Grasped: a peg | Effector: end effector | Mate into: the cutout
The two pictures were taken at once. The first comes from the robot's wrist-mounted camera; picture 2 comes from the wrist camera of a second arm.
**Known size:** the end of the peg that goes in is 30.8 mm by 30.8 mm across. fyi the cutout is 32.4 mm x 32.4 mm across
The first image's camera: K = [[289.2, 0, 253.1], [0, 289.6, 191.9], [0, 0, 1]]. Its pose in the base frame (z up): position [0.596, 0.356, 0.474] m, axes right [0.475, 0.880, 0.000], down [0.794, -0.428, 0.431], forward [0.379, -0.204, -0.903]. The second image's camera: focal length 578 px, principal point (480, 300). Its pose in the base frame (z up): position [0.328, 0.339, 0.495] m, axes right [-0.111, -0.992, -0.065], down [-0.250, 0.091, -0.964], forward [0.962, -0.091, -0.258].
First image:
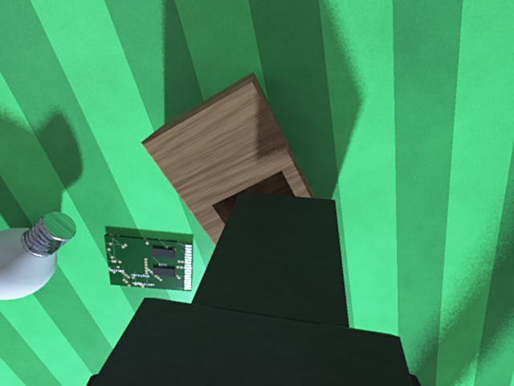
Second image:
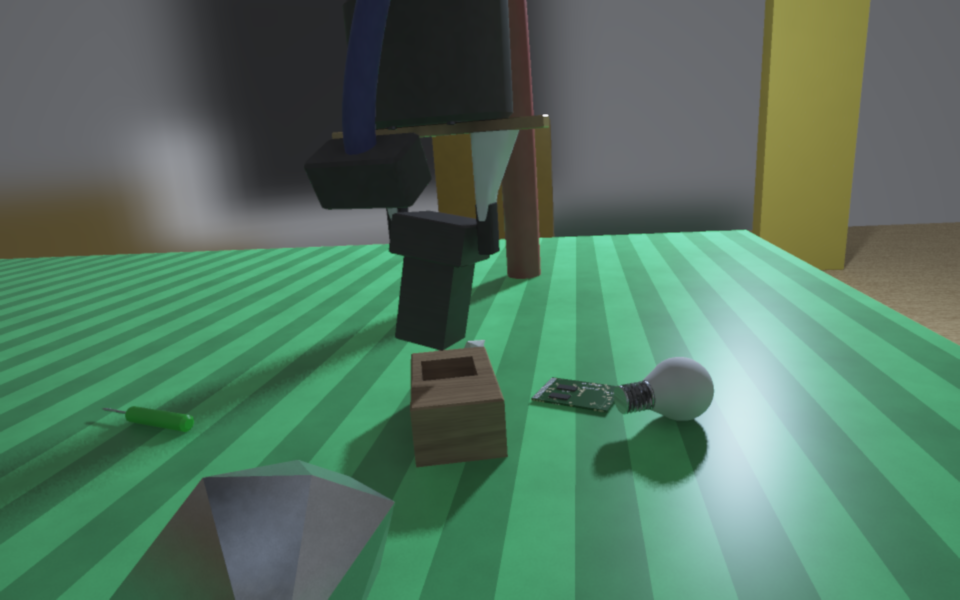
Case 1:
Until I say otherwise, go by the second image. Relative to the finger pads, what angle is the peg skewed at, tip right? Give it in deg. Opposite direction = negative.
-10
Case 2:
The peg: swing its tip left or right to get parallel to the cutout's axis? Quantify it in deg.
12° right
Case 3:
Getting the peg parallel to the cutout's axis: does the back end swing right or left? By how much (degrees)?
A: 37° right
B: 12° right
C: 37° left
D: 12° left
D
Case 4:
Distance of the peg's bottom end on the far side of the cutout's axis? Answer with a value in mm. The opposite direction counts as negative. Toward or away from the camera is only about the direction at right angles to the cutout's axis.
-3.3
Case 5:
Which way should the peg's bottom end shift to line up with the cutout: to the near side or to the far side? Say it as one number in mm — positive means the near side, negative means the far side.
-3.3
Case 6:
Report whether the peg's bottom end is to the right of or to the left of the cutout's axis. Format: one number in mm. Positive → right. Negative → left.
-8.8
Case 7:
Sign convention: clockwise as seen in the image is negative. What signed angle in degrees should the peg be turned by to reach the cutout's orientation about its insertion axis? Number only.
28
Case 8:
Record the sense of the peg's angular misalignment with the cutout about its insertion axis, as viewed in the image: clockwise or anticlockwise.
clockwise
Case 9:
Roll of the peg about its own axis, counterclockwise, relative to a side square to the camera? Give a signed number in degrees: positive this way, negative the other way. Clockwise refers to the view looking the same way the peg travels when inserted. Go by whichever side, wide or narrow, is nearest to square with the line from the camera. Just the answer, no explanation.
-24
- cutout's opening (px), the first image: (264, 218)
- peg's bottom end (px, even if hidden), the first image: (284, 231)
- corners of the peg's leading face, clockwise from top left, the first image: (243, 192), (331, 200), (321, 266), (245, 256)
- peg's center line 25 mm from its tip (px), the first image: (276, 286)
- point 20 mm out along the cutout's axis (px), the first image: (265, 247)
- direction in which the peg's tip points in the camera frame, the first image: [0.18, -0.51, 0.84]
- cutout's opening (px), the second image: (448, 368)
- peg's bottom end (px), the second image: (430, 339)
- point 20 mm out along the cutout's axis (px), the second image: (445, 336)
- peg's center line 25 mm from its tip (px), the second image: (435, 297)
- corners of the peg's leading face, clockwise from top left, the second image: (397, 339), (420, 328), (462, 339), (442, 351)
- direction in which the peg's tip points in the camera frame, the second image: [-0.14, 0.96, 0.24]
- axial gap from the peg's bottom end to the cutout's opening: 20.3 mm
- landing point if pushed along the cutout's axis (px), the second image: (433, 371)
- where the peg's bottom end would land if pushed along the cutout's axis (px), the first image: (279, 204)
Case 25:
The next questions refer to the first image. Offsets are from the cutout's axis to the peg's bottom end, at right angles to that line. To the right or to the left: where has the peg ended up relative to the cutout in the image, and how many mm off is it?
To the right, 7.1 mm
